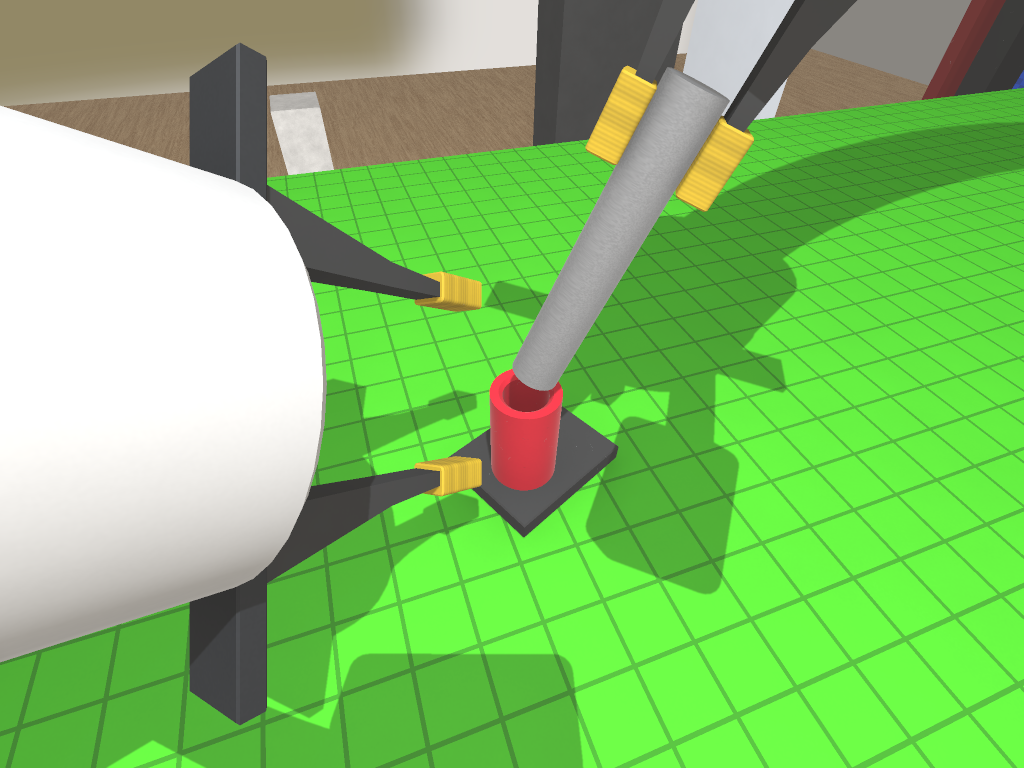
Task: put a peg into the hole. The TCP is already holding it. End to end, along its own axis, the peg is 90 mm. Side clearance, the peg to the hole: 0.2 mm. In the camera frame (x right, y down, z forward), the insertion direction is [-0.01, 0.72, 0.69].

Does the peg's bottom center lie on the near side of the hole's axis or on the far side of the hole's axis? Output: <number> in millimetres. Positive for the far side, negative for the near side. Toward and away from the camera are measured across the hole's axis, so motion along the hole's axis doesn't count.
-0.5
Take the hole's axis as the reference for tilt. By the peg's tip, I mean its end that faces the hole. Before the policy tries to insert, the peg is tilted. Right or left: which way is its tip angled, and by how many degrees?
Left, 21 degrees
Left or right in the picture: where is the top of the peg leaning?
Right
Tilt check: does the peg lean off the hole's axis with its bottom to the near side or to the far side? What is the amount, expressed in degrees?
near side, 4 degrees
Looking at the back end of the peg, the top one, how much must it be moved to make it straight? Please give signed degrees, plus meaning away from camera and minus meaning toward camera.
-4°
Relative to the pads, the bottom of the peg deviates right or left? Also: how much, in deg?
0 degrees
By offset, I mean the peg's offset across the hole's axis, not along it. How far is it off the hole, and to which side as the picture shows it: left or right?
2.5 mm to the right
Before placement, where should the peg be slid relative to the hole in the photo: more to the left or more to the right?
It should be slid more to the left.
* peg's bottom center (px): (534, 373)
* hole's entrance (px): (526, 391)
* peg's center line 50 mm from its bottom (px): (609, 240)
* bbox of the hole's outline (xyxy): [502, 375, 549, 409]
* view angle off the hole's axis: 45 degrees
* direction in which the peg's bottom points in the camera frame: [-0.37, 0.70, 0.61]
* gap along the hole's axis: 9.2 mm
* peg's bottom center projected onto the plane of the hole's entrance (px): (533, 393)
